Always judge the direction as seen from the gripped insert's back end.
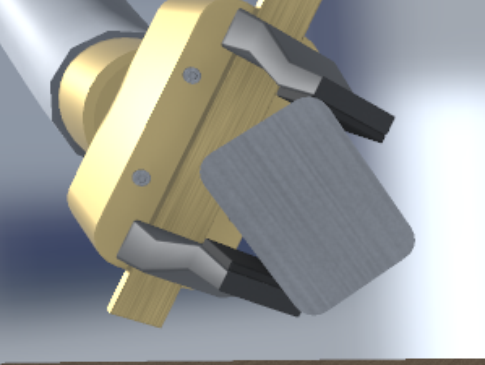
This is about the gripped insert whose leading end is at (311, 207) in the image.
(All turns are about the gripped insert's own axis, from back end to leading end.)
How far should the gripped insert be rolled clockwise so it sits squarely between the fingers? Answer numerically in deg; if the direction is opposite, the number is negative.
30

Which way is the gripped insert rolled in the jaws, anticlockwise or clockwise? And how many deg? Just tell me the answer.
30° anticlockwise
